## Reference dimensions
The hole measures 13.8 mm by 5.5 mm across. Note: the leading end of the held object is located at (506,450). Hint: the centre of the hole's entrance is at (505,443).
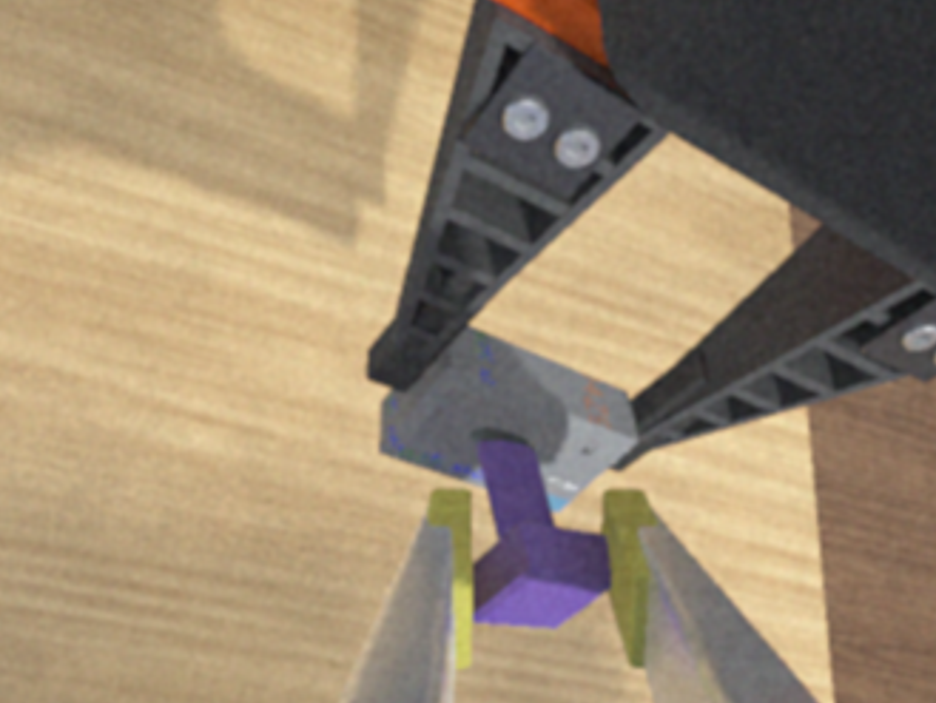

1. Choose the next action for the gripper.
Tilt the held object's tail end 7.5° to the left and 6.6° nearer to the camera, pivoting on its tip. Move the held object 0.012 m further from the camera. Then push it straight in.

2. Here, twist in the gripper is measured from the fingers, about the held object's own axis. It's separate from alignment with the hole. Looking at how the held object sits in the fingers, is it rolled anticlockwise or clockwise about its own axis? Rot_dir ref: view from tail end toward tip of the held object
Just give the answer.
clockwise

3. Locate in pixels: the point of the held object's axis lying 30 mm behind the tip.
(545,604)

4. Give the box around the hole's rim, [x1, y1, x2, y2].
[474, 429, 535, 456]

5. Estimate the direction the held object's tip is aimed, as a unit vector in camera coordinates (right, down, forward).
[-0.19, -0.81, 0.56]

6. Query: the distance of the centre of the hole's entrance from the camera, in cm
17.5 cm

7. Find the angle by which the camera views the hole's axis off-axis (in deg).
50.3°

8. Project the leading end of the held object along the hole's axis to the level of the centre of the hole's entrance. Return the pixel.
(502,403)
